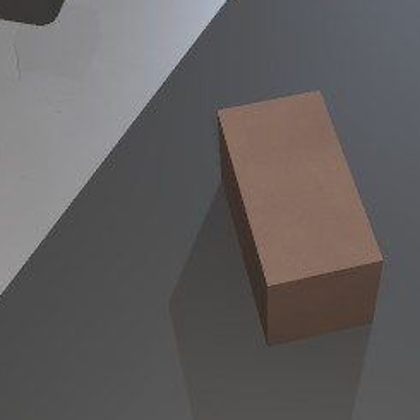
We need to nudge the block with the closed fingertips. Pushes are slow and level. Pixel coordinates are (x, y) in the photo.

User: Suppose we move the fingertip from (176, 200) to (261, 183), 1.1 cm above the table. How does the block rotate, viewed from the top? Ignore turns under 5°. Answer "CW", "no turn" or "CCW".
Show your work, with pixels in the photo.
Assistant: In the photo, it goes mostly right.
The center of mass is at (294, 215). Projected to the push's height, it's at (293, 234).
The push's line passes above the center of mass.
Pushing right, above the center of mass, turns it clockwise.
Answer: CW
